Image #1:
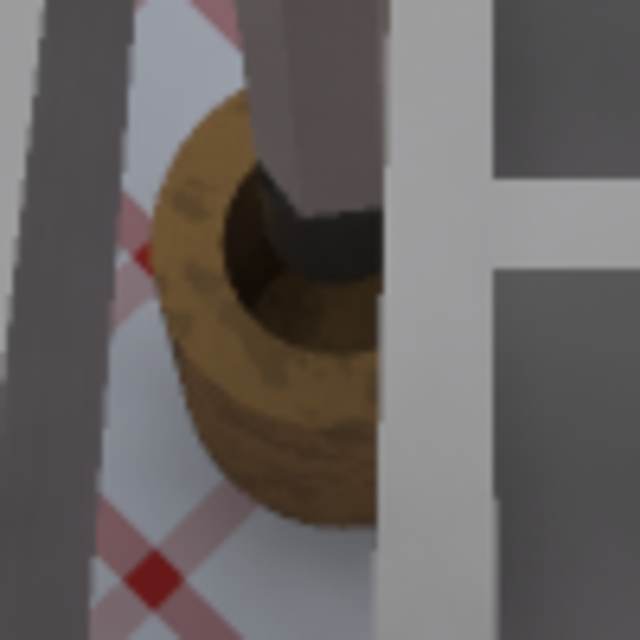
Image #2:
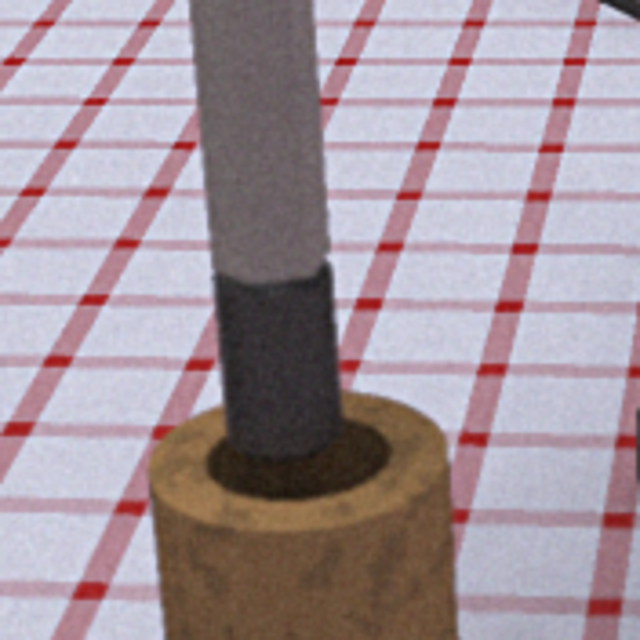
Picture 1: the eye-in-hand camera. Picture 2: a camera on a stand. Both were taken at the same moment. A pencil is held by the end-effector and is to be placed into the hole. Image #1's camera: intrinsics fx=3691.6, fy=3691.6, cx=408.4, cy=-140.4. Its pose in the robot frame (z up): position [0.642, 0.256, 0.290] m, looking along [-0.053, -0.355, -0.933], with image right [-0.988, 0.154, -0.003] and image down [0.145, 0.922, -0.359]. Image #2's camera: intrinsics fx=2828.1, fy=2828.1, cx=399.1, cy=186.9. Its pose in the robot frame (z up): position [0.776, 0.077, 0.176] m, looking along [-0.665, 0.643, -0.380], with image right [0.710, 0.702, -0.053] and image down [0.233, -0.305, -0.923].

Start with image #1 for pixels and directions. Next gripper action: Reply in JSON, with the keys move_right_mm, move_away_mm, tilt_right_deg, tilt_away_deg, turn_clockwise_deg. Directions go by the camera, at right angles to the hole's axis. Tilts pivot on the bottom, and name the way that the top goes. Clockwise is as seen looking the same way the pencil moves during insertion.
{"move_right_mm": -0.1, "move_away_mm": -1.0, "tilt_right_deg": 0, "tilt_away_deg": 0, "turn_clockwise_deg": 0}
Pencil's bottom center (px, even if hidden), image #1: (338, 217)
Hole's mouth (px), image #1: (338, 241)
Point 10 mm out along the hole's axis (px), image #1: (335, 194)
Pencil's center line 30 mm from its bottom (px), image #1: (328, 59)
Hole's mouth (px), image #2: (298, 456)
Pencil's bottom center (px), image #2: (285, 441)
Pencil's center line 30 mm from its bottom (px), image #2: (255, 54)
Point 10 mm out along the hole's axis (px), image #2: (289, 333)
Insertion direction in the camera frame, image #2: [0.05, 0.92, 0.38]
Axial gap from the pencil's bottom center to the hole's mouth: 2 mm
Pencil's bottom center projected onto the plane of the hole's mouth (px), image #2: (287, 460)
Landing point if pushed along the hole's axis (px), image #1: (339, 224)
